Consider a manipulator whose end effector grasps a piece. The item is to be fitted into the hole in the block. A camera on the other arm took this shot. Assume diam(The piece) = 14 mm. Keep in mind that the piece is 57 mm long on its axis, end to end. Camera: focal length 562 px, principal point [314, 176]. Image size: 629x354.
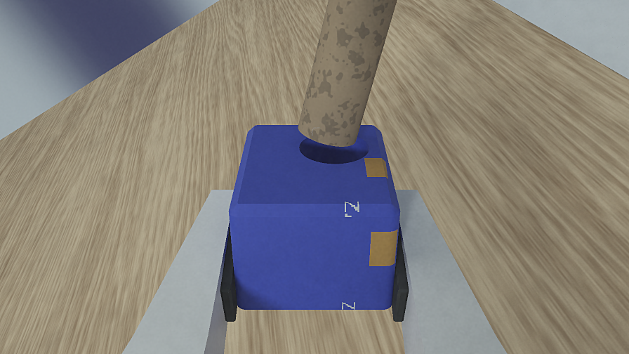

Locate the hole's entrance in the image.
[334, 147]

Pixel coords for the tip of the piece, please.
[327, 133]

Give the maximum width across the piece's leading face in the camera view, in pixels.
60

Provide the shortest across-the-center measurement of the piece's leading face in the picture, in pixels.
21

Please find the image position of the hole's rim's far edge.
[334, 132]

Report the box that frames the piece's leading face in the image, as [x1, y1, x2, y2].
[298, 121, 355, 146]

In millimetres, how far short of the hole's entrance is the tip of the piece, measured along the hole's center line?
3 mm

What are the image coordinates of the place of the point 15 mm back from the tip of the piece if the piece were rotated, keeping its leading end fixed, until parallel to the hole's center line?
[327, 71]

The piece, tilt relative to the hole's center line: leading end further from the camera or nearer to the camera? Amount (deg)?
4 degrees nearer

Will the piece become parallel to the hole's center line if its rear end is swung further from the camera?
no

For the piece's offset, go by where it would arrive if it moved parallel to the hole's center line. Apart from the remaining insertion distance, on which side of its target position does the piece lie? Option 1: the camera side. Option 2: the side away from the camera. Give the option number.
2

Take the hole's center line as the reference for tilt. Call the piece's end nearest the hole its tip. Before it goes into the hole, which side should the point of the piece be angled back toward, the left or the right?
It should be angled back toward the right.

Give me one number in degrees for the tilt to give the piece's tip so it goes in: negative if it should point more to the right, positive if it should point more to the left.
-13°

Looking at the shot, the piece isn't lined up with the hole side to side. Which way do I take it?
Right

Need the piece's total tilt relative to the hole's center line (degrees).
14
